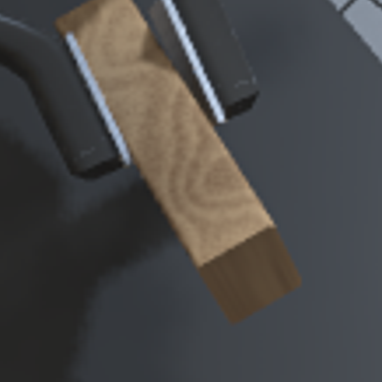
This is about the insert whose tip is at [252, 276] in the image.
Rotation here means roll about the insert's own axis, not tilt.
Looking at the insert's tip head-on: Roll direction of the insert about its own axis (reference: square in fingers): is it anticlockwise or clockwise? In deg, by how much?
Anticlockwise, 9°

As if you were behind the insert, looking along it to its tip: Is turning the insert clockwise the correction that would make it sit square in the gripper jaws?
No
